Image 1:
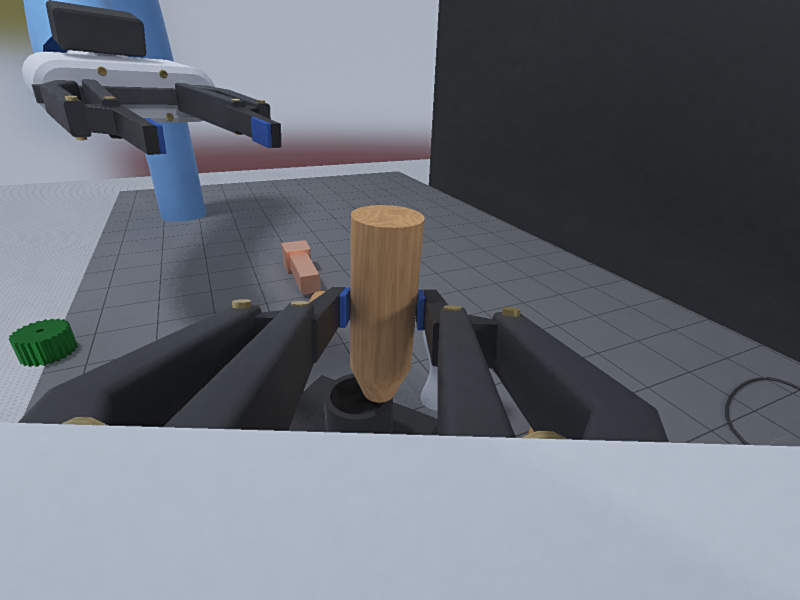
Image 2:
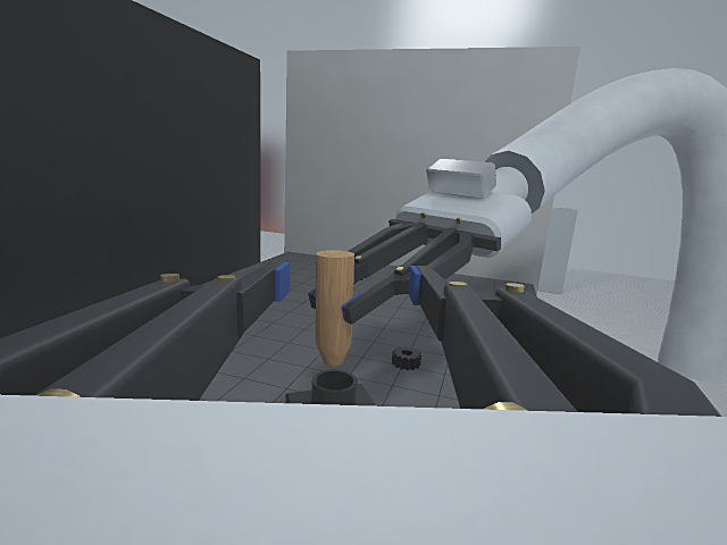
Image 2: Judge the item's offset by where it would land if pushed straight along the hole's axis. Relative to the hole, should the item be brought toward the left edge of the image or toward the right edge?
It should be brought toward the right edge.

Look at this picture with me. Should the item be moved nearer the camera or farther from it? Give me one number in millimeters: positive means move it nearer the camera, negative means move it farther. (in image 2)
+11.1 mm

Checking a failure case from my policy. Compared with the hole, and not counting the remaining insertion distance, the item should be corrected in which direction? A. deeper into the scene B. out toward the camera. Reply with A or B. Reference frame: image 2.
B
